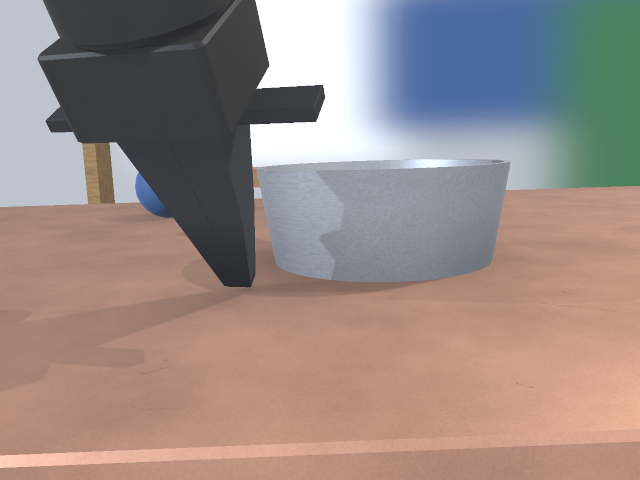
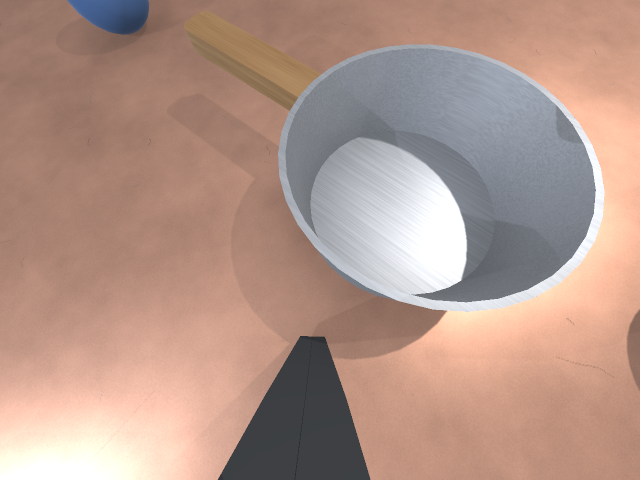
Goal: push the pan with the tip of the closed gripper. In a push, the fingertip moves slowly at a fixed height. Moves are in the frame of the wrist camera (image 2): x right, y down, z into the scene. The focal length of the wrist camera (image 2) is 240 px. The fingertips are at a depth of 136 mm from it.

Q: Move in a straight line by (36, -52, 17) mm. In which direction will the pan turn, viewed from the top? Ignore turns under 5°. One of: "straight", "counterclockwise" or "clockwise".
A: straight
